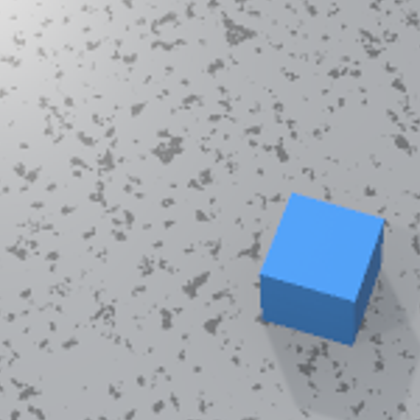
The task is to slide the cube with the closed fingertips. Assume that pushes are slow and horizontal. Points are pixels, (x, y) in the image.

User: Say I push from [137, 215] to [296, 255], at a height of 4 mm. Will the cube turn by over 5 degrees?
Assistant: Yes
